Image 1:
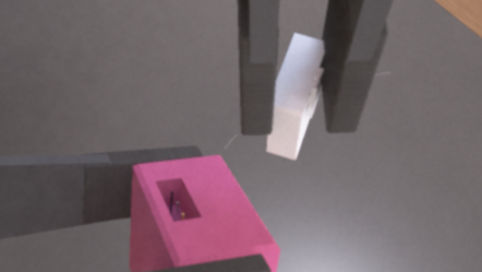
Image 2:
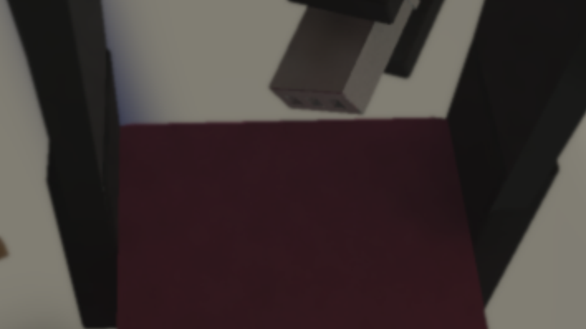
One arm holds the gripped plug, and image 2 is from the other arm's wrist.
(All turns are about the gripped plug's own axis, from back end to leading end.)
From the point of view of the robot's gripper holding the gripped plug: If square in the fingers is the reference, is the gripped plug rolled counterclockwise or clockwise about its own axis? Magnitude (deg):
Clockwise, 20.9 deg

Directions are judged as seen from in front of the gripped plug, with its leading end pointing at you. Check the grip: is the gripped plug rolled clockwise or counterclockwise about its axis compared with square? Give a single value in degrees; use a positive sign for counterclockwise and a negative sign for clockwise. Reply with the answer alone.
+20.9
